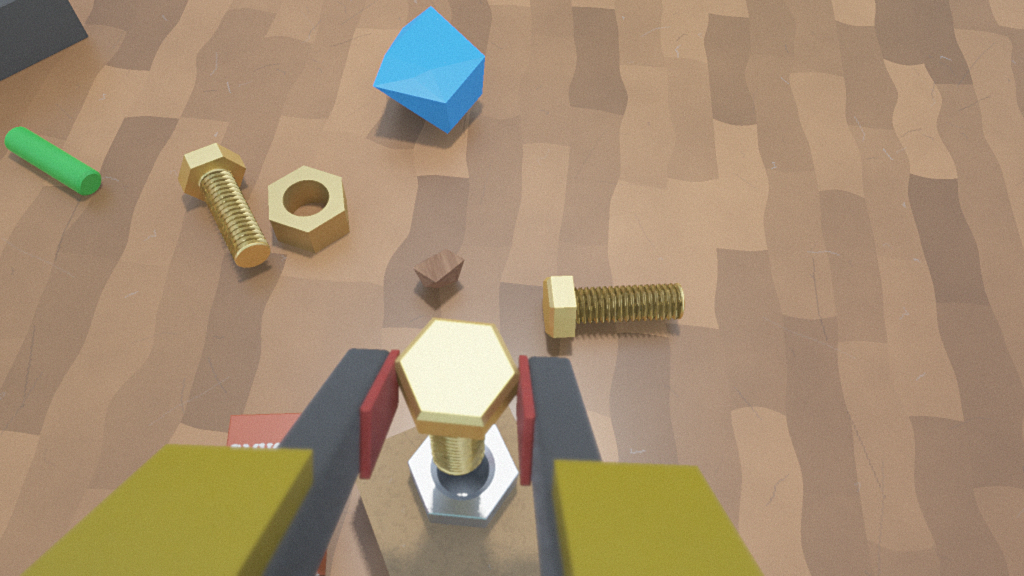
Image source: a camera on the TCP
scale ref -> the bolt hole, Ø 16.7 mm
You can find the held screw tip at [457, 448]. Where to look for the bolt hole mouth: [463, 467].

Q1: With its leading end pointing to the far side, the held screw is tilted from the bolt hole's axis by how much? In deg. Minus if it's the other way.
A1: -0.1
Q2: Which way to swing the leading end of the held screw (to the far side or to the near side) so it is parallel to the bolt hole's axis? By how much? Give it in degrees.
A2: Far side, 0.1°
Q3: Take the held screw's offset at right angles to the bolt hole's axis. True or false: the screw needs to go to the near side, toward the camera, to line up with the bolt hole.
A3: False
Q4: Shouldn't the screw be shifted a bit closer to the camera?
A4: No
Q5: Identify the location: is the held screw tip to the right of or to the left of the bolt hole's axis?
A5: Left
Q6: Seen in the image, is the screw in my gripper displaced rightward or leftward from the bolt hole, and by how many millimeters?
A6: Leftward, 1 mm
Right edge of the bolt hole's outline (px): [489, 465]
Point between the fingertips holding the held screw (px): [458, 380]
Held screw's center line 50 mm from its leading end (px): [457, 379]
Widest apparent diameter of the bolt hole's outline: 54 px
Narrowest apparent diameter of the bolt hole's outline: 52 px
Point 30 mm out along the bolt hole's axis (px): [461, 435]
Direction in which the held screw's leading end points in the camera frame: [-0.06, 0.51, 0.86]
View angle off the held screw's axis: 18.1°
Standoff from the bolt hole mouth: 22 mm
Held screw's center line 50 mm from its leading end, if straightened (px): [453, 379]
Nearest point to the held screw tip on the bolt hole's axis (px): [462, 444]
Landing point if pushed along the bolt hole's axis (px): [459, 471]
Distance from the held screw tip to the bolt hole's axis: 2 mm
